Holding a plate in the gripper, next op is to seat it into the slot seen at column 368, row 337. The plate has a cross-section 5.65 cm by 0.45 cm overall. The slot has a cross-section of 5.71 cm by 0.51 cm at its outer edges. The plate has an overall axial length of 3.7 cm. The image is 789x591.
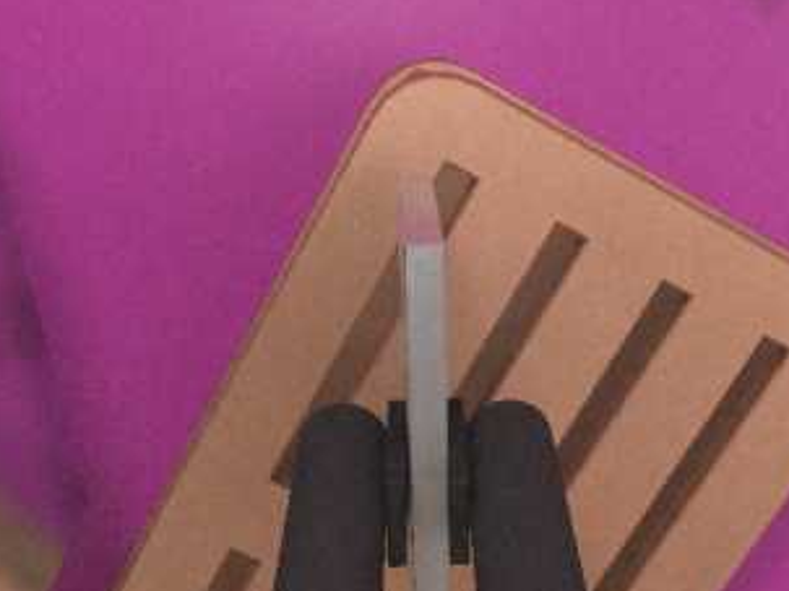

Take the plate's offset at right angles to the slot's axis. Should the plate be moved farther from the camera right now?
No

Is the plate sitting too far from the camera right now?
Yes

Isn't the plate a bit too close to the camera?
No

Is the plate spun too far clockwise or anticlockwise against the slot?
anticlockwise

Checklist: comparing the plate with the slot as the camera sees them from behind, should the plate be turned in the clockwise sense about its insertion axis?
Yes

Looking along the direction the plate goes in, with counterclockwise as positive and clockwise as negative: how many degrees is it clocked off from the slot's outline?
30°

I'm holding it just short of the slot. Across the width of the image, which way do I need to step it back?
To the left.
